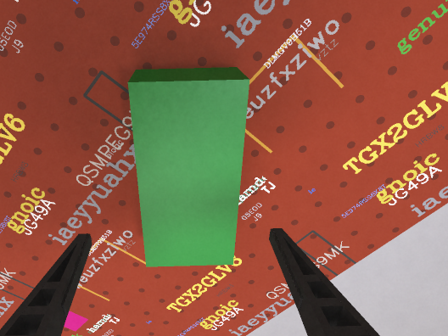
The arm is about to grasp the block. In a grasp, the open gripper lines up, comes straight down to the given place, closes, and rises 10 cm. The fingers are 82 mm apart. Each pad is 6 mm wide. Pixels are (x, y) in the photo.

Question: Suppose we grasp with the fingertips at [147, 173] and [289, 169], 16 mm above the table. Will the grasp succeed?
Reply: No.
